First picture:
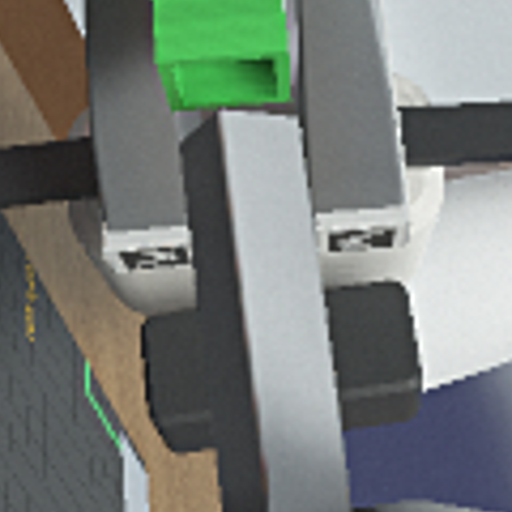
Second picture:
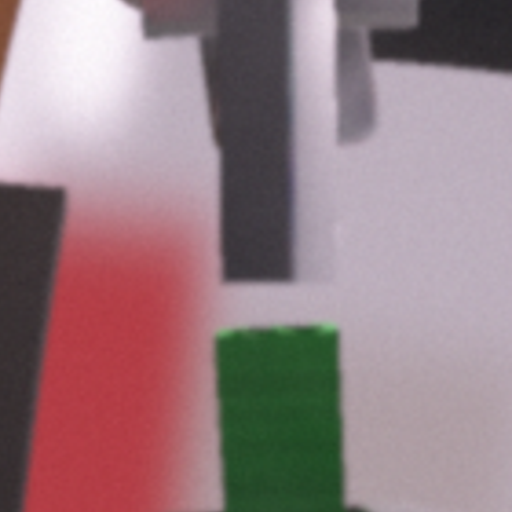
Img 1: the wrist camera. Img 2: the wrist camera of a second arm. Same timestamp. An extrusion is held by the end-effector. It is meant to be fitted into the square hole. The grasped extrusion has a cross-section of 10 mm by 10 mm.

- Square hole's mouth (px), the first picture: (227, 82)
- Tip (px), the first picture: (237, 131)
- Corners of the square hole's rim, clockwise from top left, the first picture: (172, 67), (275, 57), (277, 96), (182, 106)
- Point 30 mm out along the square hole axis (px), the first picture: (249, 352)
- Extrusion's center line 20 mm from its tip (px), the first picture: (260, 308)
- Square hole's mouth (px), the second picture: (276, 329)
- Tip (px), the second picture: (280, 283)
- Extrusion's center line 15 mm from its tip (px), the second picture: (278, 151)
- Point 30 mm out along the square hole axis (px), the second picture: (262, 71)
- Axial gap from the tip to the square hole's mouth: 5.3 mm
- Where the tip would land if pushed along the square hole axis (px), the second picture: (282, 329)
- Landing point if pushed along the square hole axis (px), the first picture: (234, 87)
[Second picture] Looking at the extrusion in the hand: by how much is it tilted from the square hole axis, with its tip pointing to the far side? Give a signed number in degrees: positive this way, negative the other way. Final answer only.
0
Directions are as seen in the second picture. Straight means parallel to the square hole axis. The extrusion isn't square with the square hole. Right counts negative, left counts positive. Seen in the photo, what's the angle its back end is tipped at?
-2°
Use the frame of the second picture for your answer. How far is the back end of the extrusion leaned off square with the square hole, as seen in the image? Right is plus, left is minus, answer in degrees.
2°
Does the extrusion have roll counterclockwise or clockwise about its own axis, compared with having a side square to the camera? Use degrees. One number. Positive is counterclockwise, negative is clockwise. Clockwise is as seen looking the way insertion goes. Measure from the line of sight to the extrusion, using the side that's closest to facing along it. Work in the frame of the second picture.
-32
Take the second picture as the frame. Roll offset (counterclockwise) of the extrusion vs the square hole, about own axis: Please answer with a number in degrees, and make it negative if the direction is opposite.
-32
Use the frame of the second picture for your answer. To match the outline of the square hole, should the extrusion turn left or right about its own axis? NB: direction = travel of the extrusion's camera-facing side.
Right
